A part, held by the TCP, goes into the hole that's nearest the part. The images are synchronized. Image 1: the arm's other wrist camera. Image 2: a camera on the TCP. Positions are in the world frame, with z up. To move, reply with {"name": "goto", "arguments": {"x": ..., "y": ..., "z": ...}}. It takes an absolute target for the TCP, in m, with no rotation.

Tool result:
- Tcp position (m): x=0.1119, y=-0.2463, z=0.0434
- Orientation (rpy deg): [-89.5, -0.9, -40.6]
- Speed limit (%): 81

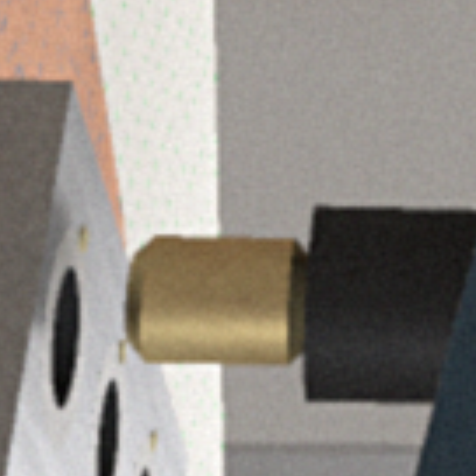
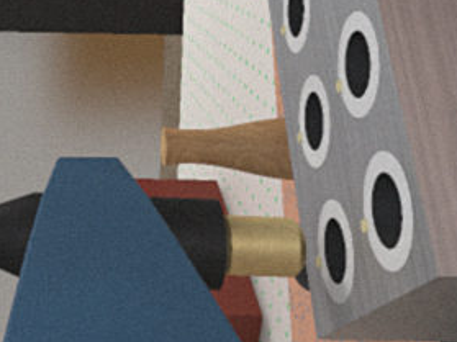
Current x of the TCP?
0.1119 m

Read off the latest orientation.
[-89.5, -0.9, -40.6]
